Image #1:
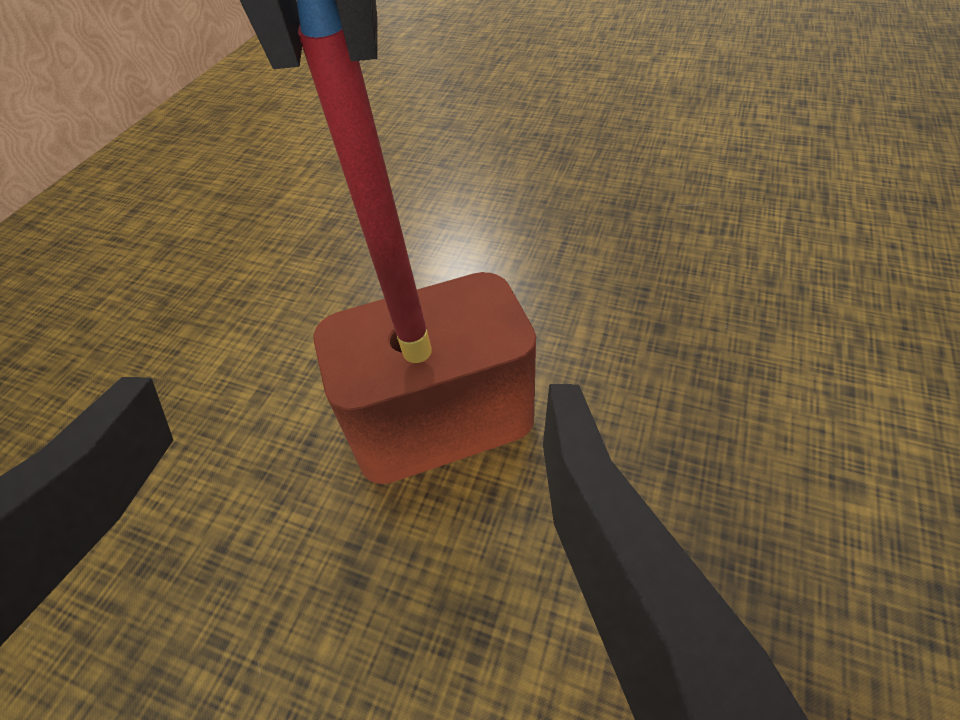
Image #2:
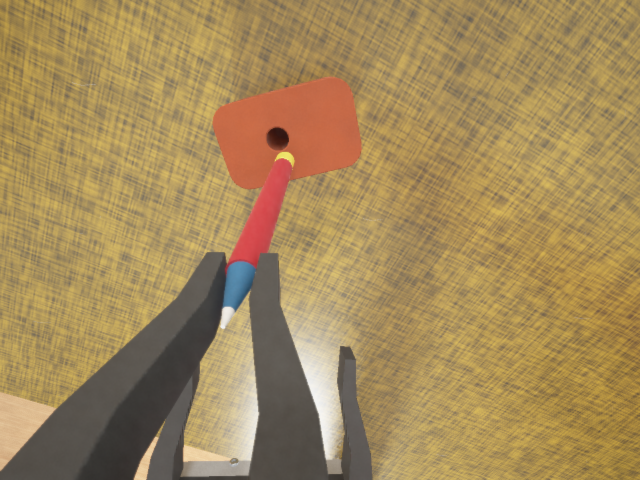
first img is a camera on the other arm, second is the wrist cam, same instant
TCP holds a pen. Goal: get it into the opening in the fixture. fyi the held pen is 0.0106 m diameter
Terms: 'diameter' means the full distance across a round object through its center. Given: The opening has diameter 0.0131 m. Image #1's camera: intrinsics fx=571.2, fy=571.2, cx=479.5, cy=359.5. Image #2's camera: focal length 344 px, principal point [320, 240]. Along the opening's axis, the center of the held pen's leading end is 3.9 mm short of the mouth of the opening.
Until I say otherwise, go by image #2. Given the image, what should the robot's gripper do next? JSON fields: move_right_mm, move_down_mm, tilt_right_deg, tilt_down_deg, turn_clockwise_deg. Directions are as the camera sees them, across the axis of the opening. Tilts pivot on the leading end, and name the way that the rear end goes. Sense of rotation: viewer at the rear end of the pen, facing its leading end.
{"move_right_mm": -4.4, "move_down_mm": -11.2, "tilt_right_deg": 1, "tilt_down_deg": -4, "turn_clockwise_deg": 0}
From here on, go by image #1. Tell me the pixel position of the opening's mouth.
[406, 338]
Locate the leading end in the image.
[417, 352]
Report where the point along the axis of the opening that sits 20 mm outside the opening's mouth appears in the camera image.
[397, 301]
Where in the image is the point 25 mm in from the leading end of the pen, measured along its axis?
[405, 308]
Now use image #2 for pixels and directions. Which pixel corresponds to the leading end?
[285, 160]
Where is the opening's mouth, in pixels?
[277, 139]
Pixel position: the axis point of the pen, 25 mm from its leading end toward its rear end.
[280, 174]
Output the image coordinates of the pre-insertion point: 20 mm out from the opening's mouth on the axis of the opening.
[273, 146]
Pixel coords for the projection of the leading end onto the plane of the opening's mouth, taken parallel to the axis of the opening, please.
[286, 158]
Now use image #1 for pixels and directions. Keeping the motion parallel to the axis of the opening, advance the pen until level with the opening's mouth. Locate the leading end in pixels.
[419, 359]
